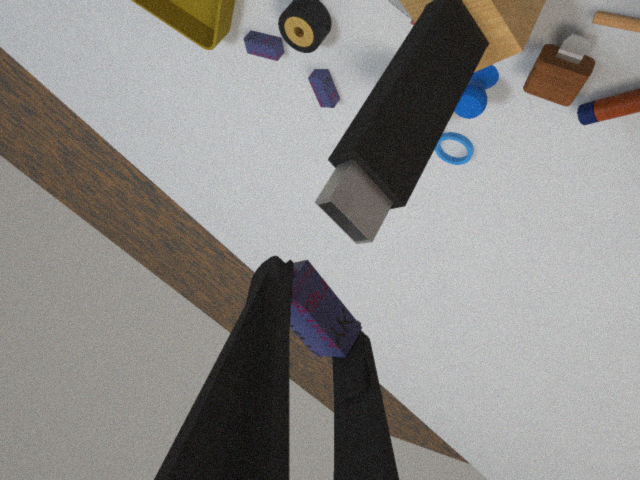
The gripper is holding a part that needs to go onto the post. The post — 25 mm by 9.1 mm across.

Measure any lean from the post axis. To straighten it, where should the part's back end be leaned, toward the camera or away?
It should be leaned away from the camera.
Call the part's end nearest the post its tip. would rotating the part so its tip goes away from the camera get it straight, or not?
no
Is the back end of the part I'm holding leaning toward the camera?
Yes.
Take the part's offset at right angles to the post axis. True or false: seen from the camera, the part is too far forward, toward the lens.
True
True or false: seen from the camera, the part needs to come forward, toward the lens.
False
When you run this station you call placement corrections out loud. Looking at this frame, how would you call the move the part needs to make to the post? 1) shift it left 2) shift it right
1
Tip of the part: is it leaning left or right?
Right.
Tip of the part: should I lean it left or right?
Left.
